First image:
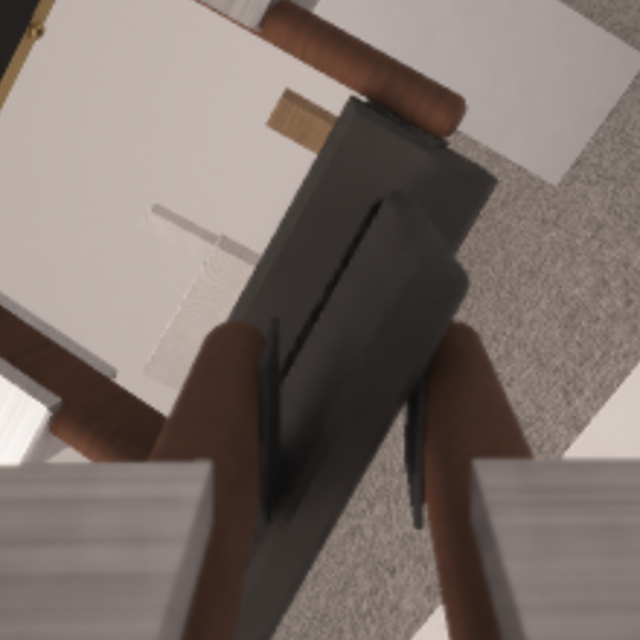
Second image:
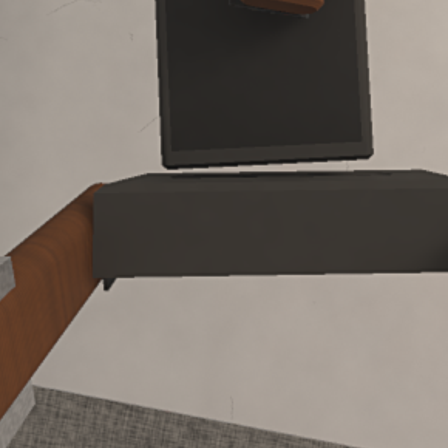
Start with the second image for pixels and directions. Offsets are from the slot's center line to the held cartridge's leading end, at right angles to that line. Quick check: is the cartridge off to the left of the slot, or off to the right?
It's off to the left.
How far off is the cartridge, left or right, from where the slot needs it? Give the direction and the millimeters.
3.6 mm left
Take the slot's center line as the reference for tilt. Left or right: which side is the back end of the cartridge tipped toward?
Left
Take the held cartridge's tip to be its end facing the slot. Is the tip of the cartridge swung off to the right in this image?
Yes.
